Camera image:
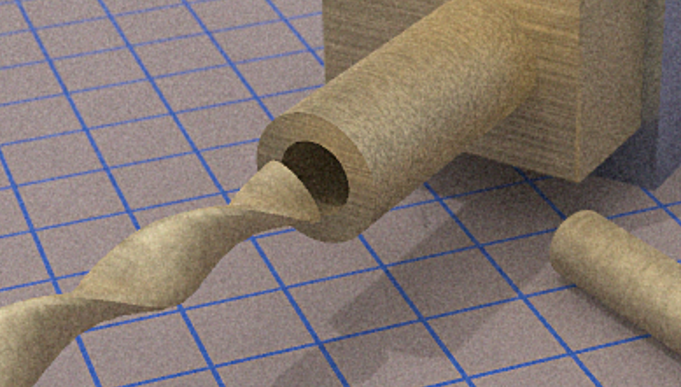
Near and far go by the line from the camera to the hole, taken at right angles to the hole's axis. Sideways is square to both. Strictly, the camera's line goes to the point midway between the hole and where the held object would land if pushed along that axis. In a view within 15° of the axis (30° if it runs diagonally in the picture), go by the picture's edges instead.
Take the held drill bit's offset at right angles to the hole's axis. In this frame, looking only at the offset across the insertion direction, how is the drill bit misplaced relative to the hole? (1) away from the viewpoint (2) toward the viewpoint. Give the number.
1
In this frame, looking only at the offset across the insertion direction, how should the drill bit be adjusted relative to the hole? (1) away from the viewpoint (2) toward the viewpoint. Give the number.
2
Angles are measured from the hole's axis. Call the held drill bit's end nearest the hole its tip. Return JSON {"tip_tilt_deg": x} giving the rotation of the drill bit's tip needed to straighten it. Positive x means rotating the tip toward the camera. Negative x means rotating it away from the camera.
{"tip_tilt_deg": -6}
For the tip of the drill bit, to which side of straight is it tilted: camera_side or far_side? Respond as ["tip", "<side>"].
["tip", "camera_side"]
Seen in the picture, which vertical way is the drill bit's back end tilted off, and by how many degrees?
Up, 6°
